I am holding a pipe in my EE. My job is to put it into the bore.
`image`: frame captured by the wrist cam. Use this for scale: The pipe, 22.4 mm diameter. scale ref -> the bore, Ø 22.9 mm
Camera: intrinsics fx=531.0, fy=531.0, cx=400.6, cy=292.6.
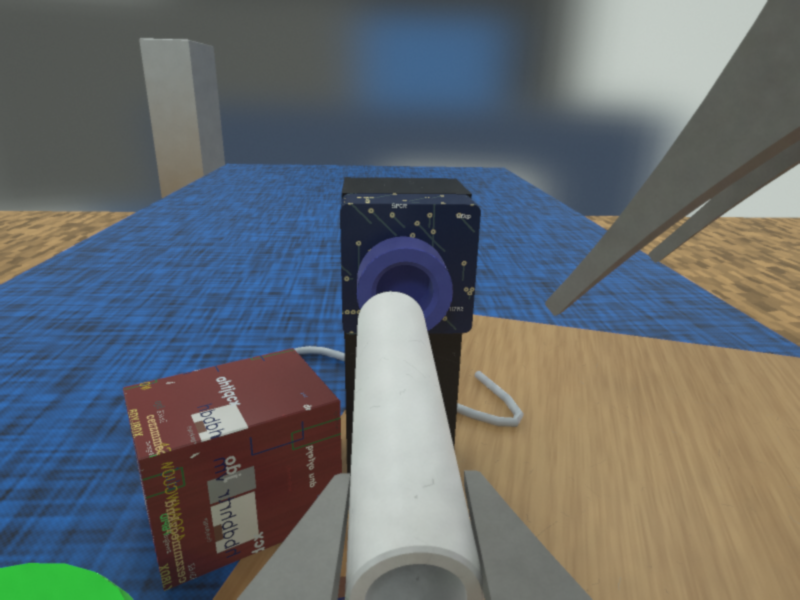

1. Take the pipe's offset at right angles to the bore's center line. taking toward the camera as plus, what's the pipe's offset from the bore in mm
+3 mm
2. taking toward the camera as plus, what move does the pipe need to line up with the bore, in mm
-3 mm
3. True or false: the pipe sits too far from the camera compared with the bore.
False
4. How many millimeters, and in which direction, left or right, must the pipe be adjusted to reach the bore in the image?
7 mm, right
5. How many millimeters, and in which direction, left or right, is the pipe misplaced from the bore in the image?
7 mm, left
